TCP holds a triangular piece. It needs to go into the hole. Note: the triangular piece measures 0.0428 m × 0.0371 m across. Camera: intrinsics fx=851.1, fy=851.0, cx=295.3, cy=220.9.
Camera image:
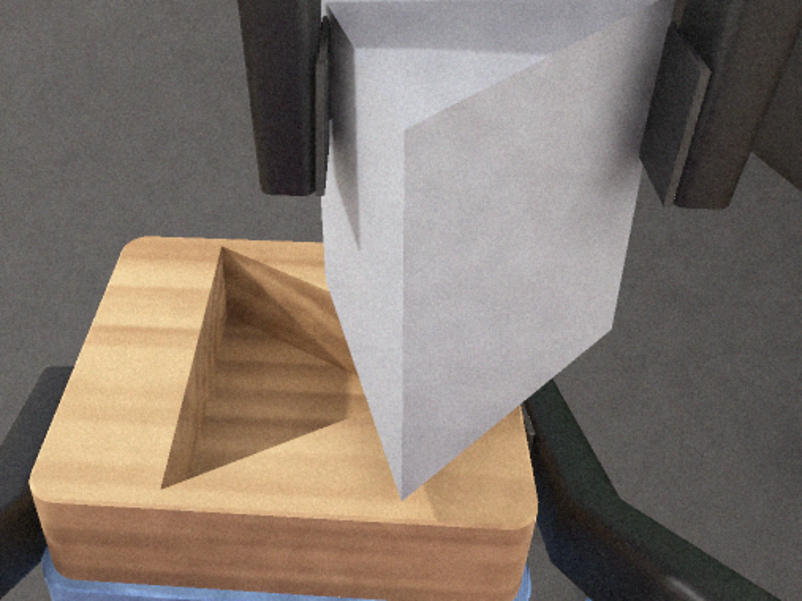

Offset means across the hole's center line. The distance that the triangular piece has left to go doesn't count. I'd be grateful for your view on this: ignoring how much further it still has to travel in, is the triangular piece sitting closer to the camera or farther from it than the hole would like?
closer
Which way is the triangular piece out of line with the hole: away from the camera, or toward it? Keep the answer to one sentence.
It is out of line toward the camera.
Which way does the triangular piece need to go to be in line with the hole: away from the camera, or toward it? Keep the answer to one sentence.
It needs to go away from the camera.
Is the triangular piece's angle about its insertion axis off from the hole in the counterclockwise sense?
Yes.
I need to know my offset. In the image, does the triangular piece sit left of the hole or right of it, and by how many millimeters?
Right of it, 21.4 mm
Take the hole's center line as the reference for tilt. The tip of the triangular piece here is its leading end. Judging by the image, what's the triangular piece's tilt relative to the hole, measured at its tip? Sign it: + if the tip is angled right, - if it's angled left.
3°
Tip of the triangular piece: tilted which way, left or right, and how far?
3° to the right
